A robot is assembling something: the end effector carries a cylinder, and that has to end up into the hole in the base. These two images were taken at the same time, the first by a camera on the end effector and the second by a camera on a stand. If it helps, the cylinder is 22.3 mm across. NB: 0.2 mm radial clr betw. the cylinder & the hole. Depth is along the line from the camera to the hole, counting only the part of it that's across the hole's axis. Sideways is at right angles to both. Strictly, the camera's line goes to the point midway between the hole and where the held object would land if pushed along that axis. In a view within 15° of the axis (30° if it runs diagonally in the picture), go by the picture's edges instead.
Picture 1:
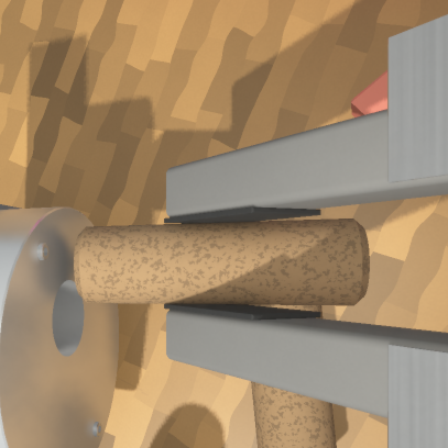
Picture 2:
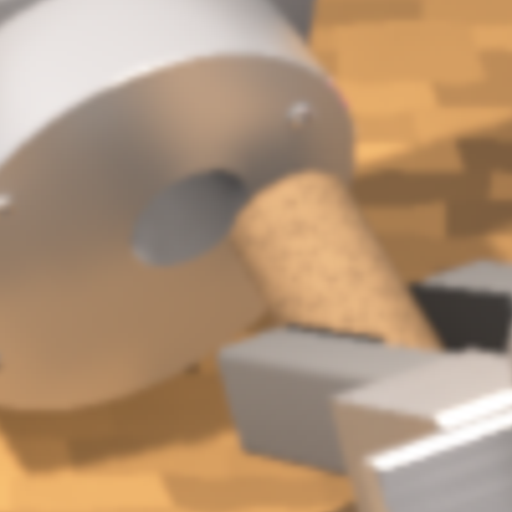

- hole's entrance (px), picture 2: [189, 218]
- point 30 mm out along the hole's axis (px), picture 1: [169, 323]

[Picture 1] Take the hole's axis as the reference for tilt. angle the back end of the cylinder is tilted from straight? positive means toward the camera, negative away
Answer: -10.7°

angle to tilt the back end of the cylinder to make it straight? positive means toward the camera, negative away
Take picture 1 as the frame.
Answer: +10.7°
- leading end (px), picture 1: [81, 264]
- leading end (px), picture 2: [281, 205]
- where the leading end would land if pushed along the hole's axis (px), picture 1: [68, 264]
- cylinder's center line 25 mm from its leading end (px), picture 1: [169, 263]

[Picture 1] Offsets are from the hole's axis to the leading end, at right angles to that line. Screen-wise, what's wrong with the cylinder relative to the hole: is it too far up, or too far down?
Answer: It's too far up on the screen.
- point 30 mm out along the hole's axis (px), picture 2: [271, 336]
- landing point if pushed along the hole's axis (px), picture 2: [270, 189]

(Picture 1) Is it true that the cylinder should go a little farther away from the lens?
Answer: Yes

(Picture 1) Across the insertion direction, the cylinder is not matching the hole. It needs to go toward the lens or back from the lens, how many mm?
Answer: Back from the lens, 1 mm.
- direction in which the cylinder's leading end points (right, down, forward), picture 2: [-0.39, -0.81, 0.44]
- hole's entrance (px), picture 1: [69, 318]
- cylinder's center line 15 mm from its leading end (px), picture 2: [321, 272]

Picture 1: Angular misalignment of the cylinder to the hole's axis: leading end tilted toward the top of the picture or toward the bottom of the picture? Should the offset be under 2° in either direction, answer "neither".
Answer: neither

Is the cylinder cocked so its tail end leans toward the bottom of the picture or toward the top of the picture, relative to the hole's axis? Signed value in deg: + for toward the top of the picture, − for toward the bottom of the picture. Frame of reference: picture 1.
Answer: 1.2
